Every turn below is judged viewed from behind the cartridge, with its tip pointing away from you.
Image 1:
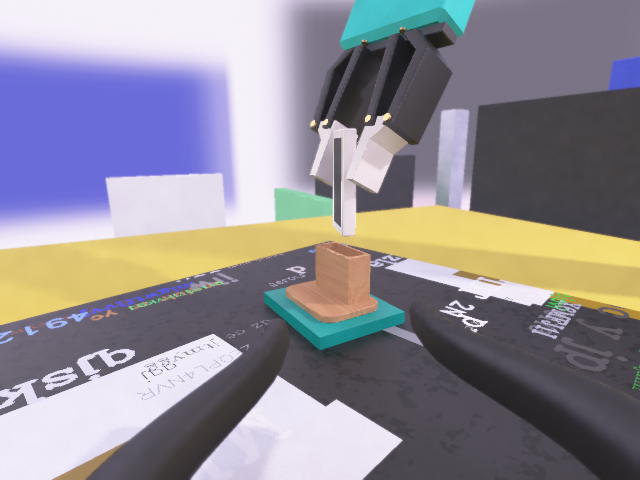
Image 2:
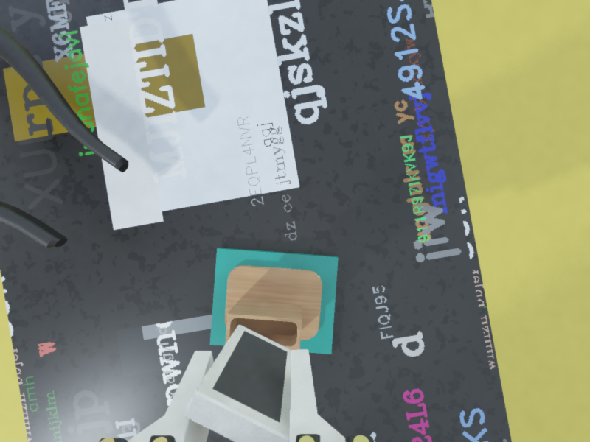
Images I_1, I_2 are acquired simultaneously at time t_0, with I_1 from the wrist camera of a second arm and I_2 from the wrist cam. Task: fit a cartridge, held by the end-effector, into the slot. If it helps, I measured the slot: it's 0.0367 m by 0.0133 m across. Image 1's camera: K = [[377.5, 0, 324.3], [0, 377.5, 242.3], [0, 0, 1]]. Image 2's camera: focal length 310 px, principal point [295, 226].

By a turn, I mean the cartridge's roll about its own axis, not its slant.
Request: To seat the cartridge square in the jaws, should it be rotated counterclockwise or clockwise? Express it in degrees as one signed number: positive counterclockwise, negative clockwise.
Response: 27
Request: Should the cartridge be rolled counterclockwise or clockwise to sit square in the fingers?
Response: Counterclockwise
